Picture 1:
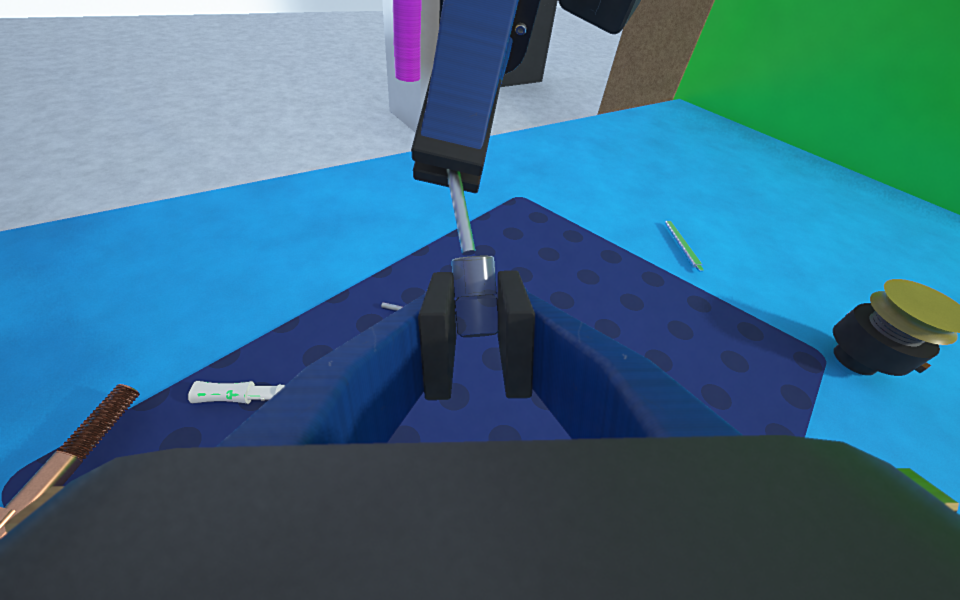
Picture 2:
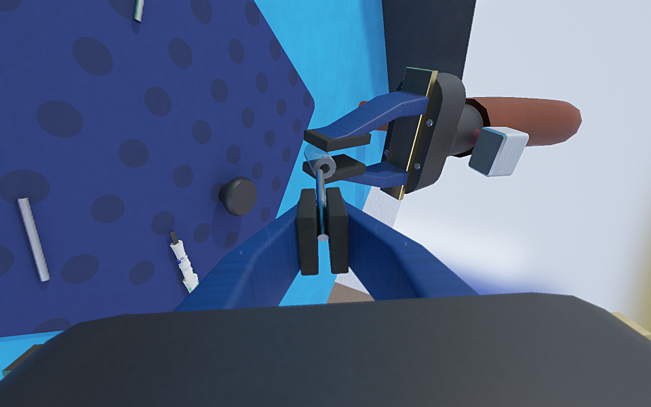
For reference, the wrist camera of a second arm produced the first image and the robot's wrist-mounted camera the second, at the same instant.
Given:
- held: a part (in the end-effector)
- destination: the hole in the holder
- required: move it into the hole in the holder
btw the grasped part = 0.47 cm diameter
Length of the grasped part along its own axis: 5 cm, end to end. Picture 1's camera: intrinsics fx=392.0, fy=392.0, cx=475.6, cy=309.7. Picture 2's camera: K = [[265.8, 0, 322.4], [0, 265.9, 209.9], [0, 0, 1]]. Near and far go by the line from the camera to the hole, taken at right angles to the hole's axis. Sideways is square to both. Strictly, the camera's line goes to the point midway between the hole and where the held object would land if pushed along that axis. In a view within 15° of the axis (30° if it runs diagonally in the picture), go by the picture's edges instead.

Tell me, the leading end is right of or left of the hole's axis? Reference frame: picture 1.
Left
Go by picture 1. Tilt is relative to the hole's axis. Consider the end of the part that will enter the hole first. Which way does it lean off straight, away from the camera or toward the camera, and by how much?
Toward the camera, 13°
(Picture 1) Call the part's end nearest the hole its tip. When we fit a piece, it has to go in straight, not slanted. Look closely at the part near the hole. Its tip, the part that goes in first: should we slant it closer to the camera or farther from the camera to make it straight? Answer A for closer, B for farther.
B
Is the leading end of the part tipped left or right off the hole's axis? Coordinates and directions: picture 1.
Right
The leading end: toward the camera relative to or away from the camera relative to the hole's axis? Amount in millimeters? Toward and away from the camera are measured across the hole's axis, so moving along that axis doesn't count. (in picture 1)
Away, 3.7 mm
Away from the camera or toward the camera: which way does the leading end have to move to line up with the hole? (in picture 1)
Toward
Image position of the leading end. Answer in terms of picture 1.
(468, 252)
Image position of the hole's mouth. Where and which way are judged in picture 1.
(472, 258)
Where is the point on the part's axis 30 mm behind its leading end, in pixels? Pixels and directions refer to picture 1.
(453, 173)
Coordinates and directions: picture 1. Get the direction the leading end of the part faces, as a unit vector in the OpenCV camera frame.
[0.19, 0.96, -0.21]
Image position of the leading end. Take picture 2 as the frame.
(319, 172)
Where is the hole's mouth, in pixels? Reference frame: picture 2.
(324, 168)
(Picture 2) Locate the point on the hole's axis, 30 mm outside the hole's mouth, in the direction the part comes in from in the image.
(342, 196)
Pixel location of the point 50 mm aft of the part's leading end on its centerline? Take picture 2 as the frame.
(323, 237)
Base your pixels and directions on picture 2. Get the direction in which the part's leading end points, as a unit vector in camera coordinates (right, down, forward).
[-0.04, -0.67, 0.74]
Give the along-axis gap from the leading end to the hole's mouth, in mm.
2.4 mm
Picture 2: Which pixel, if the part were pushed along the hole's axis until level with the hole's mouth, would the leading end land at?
(318, 170)
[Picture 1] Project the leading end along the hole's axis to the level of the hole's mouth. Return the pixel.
(469, 260)
